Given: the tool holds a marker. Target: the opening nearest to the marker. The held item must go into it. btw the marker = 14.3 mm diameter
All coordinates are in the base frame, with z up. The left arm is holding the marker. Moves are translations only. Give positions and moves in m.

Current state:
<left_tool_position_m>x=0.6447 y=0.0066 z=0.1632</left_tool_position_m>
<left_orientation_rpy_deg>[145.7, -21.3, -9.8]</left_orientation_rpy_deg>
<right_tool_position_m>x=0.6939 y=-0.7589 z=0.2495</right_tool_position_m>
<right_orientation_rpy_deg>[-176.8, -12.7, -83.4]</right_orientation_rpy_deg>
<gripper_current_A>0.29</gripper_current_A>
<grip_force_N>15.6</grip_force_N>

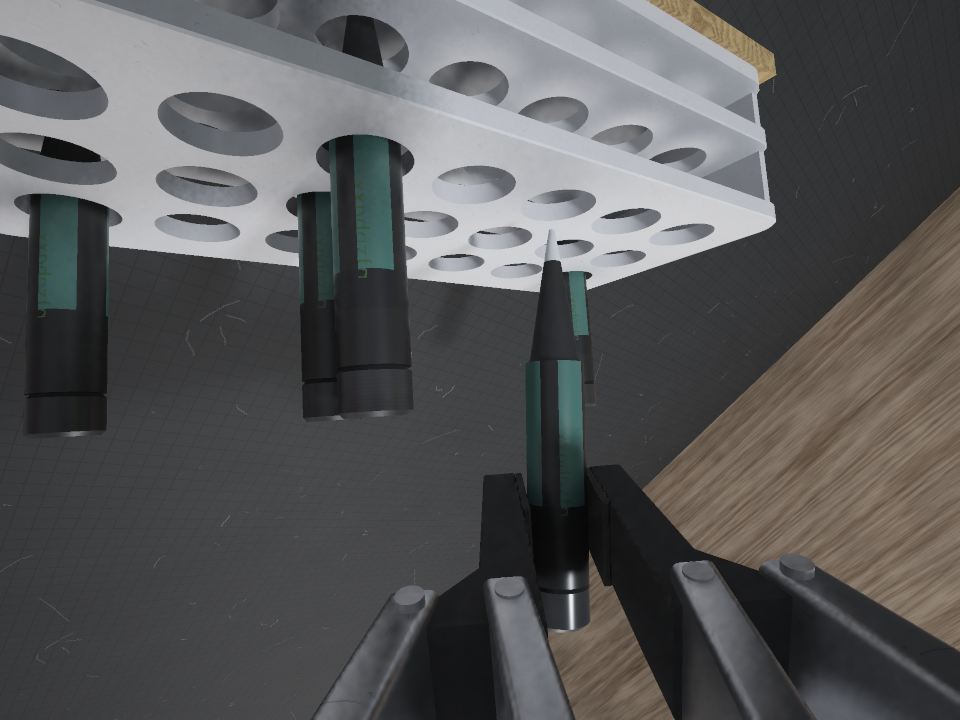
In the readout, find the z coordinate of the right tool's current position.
0.2495 m
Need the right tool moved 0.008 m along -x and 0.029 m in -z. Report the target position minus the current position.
x=-0.0080 y=0.0000 z=-0.0290
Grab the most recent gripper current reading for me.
0.29 A
